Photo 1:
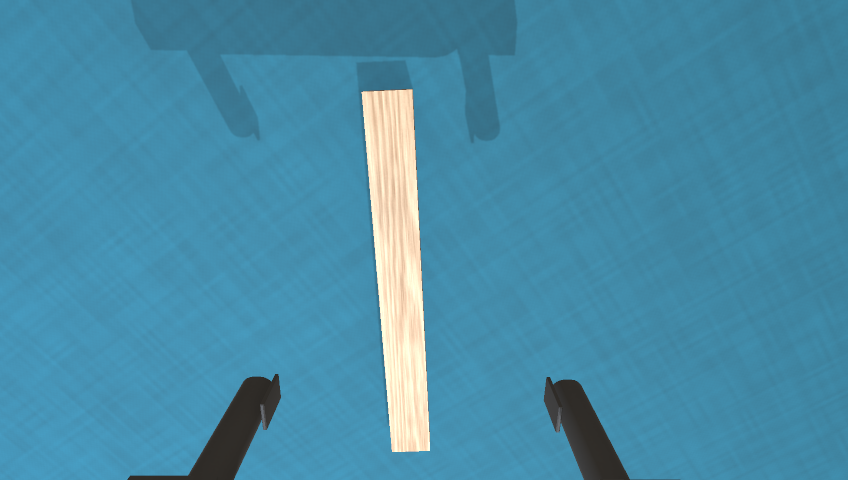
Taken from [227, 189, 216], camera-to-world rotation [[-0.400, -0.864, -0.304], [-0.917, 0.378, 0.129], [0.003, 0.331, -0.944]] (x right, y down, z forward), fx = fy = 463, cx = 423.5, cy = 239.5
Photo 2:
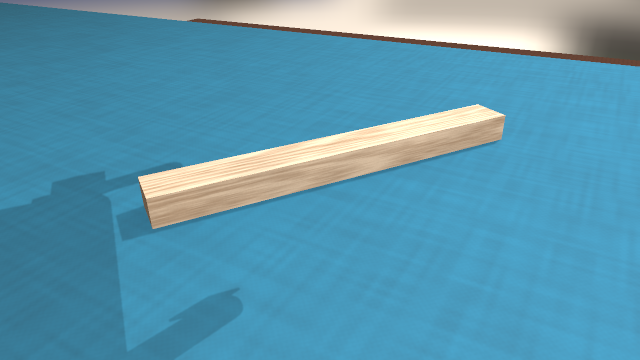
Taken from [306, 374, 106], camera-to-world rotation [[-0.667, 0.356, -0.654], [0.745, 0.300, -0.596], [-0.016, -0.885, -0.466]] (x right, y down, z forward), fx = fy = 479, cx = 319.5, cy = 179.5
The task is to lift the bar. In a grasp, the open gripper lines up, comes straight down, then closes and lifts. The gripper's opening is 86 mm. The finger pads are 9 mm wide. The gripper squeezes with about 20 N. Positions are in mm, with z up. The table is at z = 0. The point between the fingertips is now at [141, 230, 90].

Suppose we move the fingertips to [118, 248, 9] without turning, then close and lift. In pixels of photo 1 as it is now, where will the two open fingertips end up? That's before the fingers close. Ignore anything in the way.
[317, 332] and [485, 334]

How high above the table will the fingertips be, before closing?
9 mm

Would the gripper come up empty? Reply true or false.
false
